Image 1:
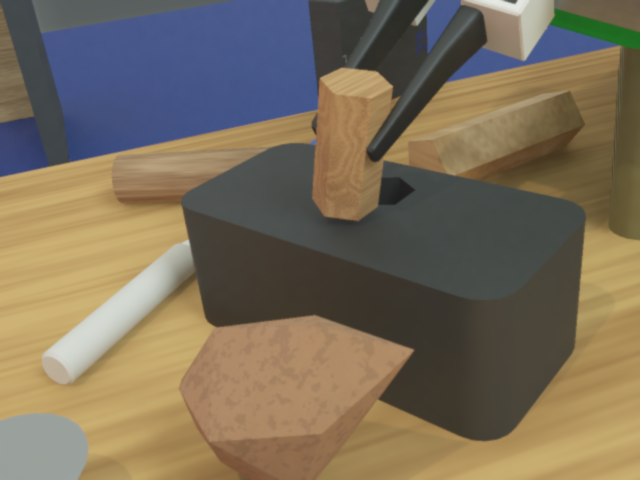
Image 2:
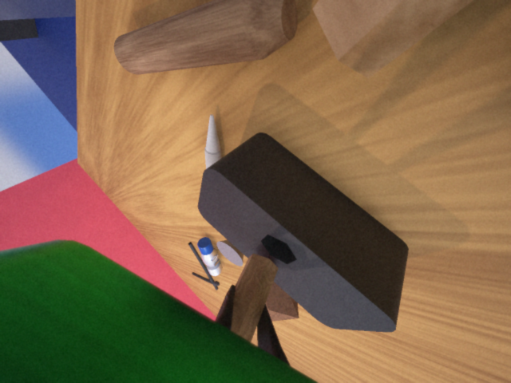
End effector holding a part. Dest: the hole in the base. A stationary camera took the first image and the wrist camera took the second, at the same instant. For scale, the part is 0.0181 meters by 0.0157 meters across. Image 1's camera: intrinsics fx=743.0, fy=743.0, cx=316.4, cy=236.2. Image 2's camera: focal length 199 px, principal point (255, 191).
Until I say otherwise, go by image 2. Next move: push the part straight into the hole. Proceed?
Not yet. Tilt the part's tail end 11° left, pivoting on its leading end. Move the part 2.5 mm right and 16.1 mm closer to the camera. Then guide it straight in.
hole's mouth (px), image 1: (379, 190)
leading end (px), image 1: (344, 202)
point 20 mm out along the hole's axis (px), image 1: (375, 125)
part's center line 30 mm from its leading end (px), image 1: (354, 102)
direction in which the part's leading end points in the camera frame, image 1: [-0.06, 0.81, 0.59]
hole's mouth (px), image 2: (277, 249)
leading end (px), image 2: (263, 262)
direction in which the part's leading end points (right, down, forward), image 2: [0.41, -0.69, 0.60]
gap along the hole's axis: 3.5 mm
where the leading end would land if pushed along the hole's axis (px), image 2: (266, 257)
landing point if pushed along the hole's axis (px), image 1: (345, 213)

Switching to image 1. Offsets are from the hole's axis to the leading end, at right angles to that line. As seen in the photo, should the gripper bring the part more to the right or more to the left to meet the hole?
It should bring it more to the right.
